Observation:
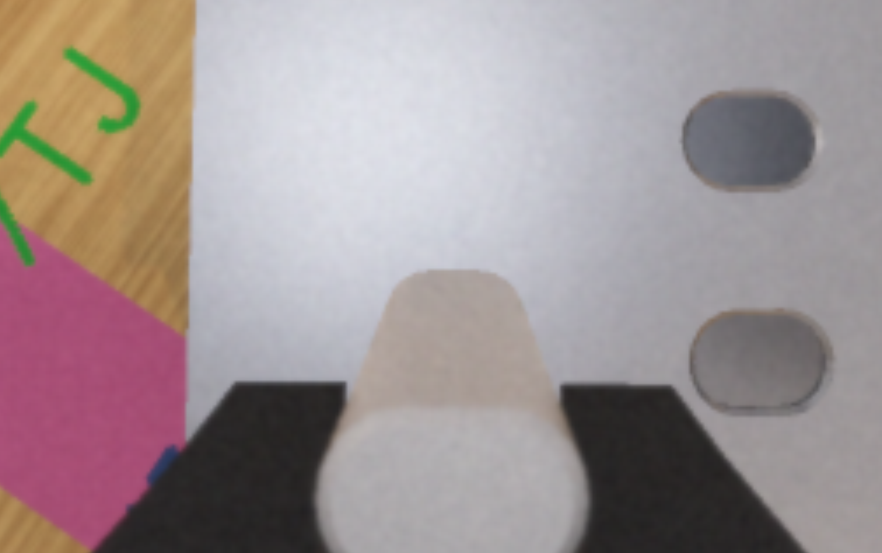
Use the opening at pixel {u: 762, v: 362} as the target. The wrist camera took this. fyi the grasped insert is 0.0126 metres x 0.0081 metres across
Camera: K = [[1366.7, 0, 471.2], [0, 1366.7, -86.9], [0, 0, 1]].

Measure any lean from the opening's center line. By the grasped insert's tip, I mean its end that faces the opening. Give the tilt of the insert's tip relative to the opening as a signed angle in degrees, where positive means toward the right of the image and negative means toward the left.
+3°

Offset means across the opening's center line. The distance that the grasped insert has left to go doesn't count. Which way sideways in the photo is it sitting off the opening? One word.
left

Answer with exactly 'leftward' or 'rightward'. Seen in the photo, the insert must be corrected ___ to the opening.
rightward

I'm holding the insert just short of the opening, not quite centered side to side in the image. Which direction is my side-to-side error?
Leftward.

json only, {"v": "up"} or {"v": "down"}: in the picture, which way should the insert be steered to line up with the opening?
{"v": "down"}
